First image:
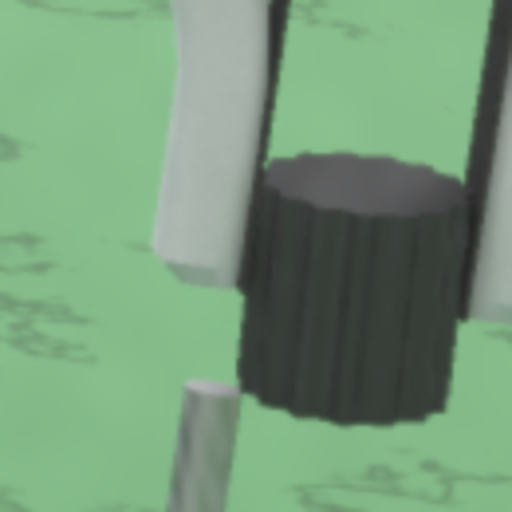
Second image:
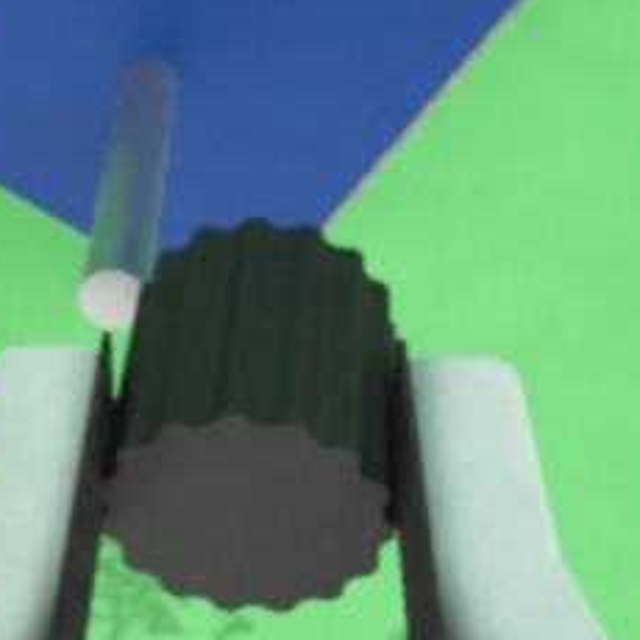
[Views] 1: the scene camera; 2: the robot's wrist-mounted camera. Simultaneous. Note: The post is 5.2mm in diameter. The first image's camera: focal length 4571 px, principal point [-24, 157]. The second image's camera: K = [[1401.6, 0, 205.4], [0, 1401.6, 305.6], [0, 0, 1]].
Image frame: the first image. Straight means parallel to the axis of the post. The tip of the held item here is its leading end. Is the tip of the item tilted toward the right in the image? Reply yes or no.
yes
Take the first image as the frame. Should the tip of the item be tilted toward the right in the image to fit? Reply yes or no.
no
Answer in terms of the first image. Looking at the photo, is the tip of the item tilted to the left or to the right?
To the right.
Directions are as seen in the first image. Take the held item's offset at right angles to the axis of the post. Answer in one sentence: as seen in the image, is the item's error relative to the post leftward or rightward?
Its error is rightward.
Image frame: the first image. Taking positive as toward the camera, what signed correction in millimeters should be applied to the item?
+1 mm
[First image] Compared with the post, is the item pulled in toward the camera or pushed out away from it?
Pushed out
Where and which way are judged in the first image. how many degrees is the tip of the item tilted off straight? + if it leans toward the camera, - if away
-7°
